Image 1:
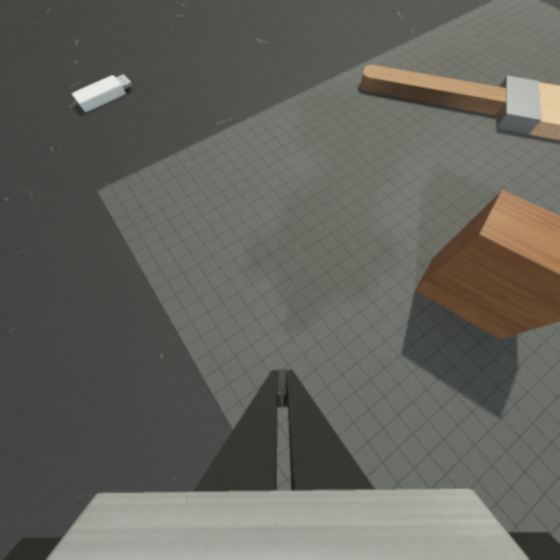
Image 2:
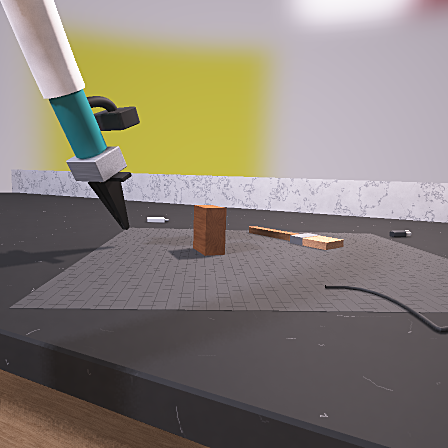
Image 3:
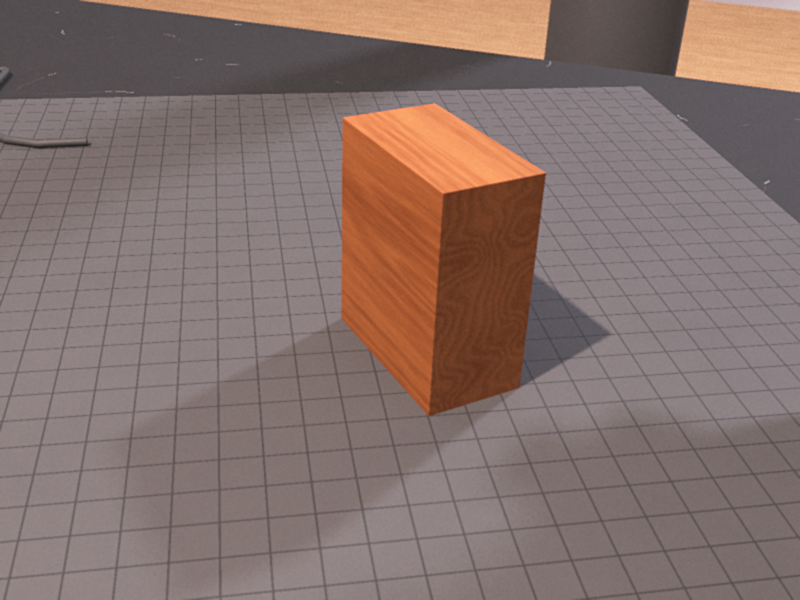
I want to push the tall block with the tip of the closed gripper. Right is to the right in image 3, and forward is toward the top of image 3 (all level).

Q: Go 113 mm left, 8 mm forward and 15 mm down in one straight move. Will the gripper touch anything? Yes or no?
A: Yes
